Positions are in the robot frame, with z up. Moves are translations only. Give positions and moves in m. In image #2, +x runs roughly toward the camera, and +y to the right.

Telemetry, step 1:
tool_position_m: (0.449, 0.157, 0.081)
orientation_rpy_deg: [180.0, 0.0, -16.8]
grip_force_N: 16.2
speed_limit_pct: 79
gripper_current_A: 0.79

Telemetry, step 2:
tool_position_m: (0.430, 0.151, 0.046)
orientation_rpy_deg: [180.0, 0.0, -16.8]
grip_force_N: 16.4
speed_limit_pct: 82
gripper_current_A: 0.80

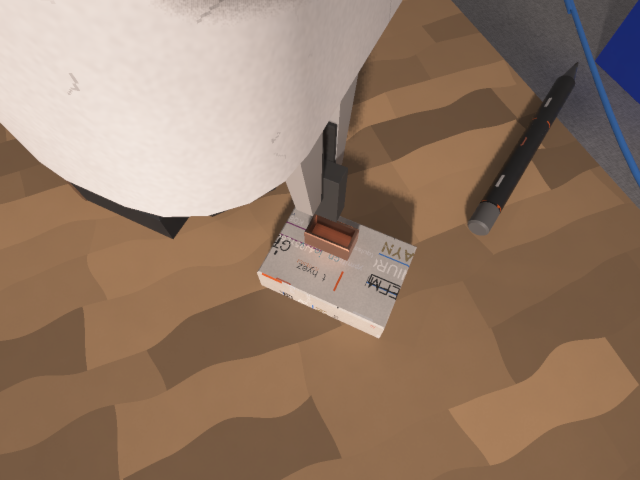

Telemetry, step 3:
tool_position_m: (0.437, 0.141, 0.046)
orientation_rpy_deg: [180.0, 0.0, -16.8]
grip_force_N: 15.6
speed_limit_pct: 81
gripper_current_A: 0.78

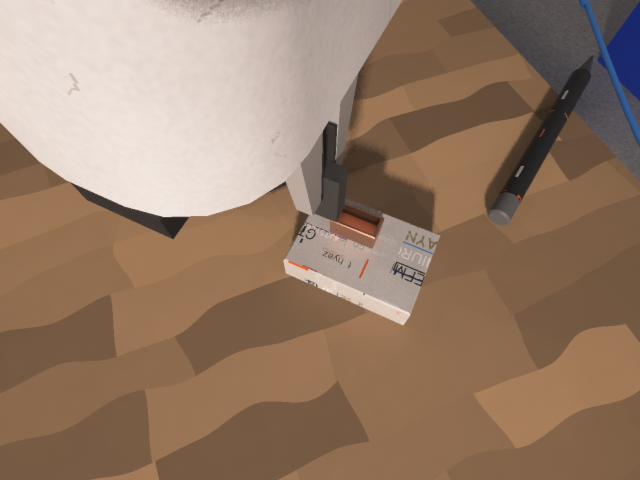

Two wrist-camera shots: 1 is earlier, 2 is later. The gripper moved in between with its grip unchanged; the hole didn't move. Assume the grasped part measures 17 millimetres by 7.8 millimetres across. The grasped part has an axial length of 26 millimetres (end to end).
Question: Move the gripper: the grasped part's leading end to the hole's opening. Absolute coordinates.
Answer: (0.435, 0.156, 0.038)
